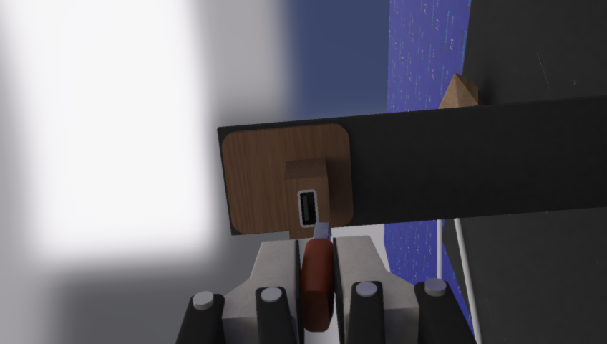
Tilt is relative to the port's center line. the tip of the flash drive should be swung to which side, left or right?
left
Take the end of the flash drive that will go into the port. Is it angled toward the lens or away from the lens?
Toward the lens
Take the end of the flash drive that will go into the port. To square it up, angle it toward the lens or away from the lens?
Away from the lens
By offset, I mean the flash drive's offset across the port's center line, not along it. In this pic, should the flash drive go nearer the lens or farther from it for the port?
Nearer
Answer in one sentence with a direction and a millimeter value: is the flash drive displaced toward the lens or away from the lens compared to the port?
It is displaced 1.0 mm away from the lens.
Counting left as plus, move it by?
4.5 mm
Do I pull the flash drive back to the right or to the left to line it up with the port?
left
